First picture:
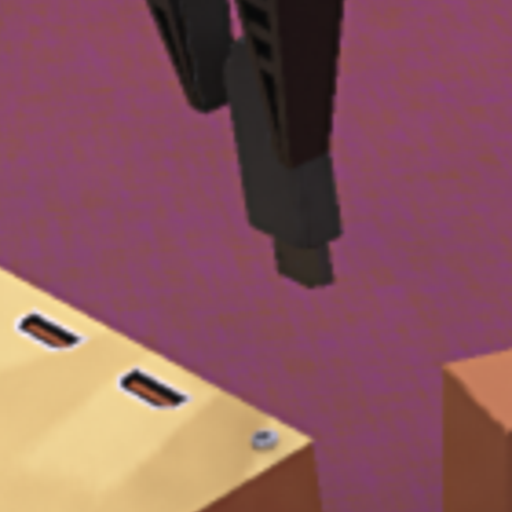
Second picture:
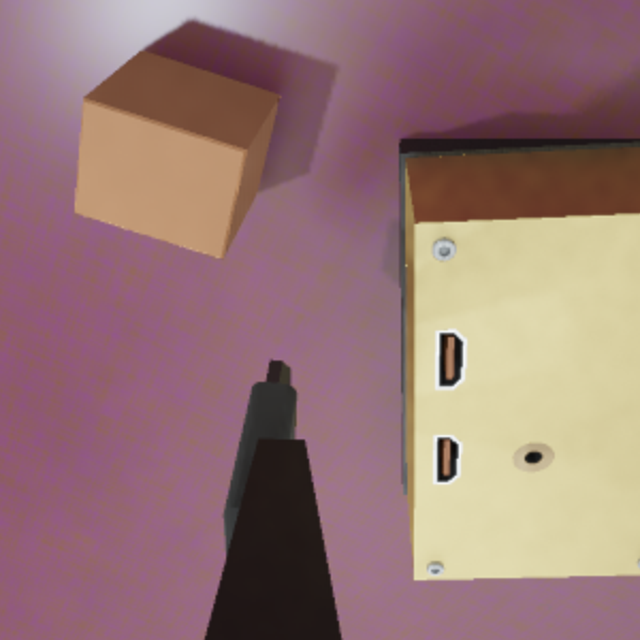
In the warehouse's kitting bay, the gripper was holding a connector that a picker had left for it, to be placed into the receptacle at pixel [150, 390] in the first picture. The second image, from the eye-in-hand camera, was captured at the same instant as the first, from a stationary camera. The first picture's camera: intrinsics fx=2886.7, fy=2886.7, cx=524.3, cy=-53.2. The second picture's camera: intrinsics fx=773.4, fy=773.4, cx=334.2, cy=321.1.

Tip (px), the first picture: [302, 277]
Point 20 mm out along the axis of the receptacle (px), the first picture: [133, 290]
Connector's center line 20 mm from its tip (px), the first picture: [286, 172]
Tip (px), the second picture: [280, 383]
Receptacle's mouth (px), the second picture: [450, 360]
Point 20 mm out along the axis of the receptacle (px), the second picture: [461, 424]
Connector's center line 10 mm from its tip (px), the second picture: [273, 419]
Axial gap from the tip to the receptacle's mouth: 3.6 mm
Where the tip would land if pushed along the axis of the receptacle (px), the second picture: [281, 372]
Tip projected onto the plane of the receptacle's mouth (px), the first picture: [305, 294]
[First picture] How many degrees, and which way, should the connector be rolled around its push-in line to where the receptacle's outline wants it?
7.2° counterclockwise.
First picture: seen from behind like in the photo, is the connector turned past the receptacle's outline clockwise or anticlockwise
clockwise
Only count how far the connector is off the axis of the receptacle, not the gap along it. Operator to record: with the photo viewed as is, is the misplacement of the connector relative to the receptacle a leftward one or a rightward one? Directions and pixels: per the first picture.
Rightward
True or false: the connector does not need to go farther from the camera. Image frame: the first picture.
True
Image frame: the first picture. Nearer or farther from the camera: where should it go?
nearer
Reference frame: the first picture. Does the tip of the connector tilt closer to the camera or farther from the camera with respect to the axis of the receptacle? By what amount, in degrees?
Closer, 8.7 degrees
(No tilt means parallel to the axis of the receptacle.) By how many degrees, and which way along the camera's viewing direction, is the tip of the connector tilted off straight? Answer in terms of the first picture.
8.7° toward the camera
